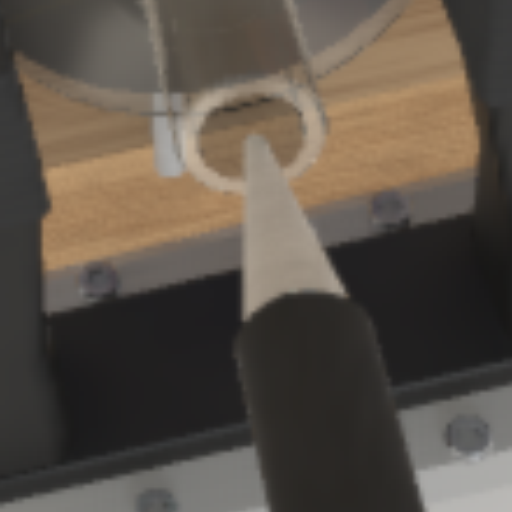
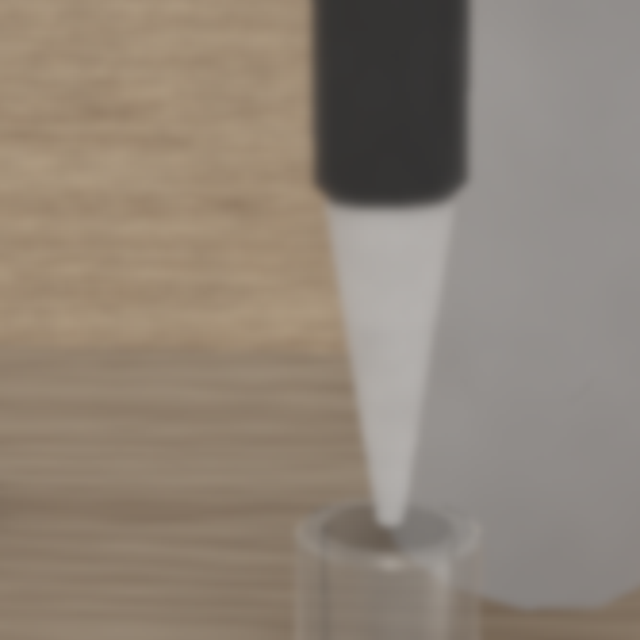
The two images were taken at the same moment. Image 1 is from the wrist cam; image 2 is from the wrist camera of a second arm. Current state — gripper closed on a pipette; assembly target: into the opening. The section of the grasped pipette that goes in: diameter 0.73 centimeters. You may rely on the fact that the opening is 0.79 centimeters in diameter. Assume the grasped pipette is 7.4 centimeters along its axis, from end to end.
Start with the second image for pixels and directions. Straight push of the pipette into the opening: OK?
Yes. It's lined up and straight, so slide it straight in.
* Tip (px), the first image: (254, 141)
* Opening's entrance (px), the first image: (251, 137)
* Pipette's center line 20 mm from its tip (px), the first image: (301, 331)
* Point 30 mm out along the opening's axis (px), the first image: (326, 437)
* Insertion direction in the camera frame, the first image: [-0.01, -0.60, 0.80]
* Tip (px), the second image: (390, 520)
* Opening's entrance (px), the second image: (387, 527)
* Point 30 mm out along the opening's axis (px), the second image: (388, 31)
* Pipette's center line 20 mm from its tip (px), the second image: (390, 198)
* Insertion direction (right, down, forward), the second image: [0.07, 0.95, 0.30]
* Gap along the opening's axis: 0.5 mm
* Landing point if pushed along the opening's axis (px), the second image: (390, 527)
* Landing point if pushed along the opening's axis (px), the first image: (253, 137)
